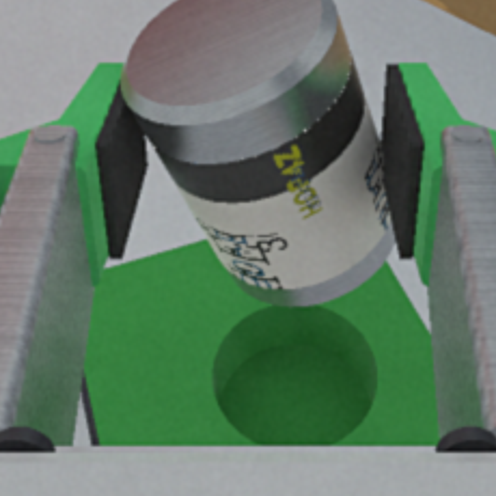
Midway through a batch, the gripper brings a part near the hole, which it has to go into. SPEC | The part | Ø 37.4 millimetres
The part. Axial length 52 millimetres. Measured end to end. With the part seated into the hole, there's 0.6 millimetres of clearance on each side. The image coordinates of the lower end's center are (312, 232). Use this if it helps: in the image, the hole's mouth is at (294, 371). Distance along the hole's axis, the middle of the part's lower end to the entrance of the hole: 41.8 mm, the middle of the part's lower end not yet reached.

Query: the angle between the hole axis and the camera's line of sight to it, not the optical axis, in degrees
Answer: 30°
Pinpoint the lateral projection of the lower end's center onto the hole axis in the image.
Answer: (294, 259)
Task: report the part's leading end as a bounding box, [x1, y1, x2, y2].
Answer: [235, 171, 393, 303]
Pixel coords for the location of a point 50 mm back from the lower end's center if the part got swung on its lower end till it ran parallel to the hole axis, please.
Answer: (316, 31)
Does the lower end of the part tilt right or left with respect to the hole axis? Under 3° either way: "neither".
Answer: Right
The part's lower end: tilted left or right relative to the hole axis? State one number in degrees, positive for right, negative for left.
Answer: 17
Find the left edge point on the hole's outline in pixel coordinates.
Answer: (212, 369)
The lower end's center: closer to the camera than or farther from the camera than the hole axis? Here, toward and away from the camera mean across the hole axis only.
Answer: Farther
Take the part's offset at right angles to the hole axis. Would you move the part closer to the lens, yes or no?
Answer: Yes
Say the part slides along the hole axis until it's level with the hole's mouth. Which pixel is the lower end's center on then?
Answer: (309, 346)
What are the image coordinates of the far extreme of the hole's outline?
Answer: (296, 302)
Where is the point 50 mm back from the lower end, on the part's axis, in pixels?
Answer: (227, 44)
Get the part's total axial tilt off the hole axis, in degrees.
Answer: 17°
